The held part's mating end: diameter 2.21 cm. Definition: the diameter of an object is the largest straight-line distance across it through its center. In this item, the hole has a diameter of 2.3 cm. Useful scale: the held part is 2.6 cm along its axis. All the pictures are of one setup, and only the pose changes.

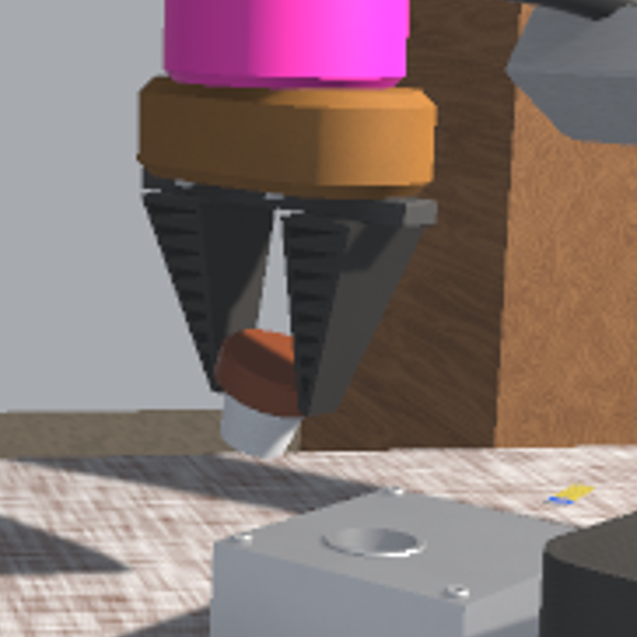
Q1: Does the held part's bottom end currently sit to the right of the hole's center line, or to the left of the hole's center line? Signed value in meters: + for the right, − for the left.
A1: -0.0341
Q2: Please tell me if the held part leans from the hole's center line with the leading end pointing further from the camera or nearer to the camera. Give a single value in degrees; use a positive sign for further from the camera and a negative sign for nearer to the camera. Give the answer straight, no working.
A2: 16

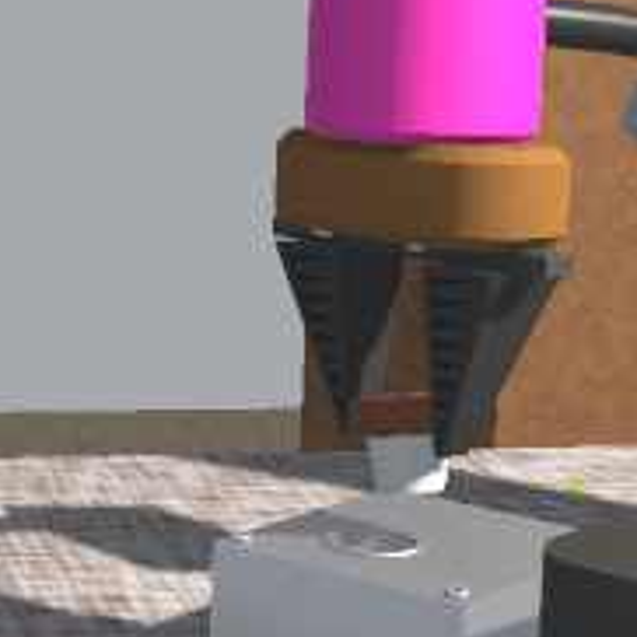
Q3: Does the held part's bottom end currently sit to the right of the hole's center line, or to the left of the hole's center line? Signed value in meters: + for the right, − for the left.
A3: 0.0090
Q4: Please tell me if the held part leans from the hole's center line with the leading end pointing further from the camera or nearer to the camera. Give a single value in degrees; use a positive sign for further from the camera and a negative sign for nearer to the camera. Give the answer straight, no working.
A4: -7

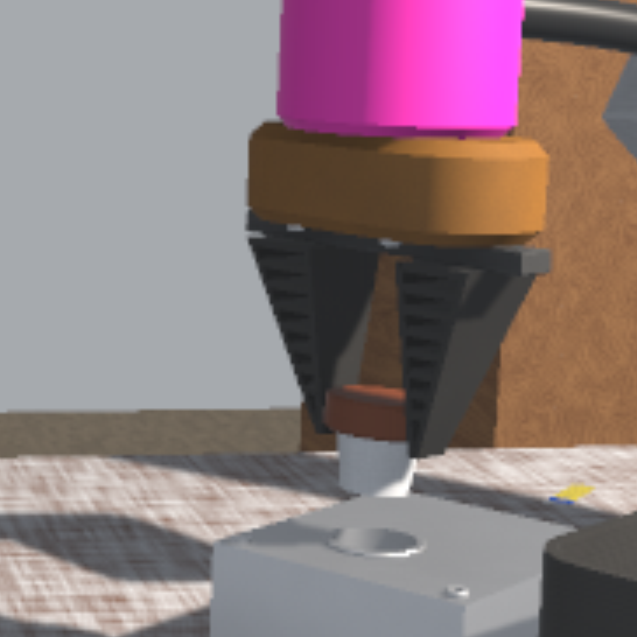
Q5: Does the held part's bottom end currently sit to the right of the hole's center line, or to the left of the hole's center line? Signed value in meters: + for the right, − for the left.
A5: -0.0011
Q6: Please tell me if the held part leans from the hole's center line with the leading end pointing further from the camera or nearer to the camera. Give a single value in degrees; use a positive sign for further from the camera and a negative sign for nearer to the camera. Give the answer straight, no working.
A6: -2

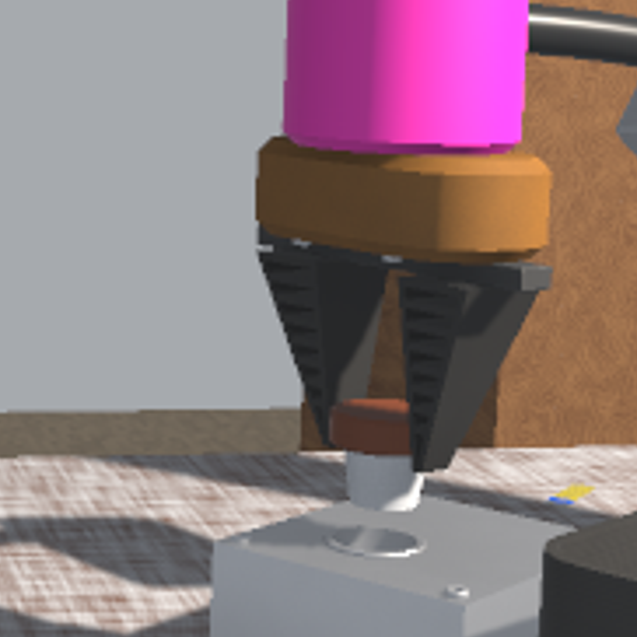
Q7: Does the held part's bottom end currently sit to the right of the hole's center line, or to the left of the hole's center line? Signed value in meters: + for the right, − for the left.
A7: 0.0017
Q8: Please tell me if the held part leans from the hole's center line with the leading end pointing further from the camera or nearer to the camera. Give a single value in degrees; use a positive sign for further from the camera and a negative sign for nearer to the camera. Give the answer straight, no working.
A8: 0
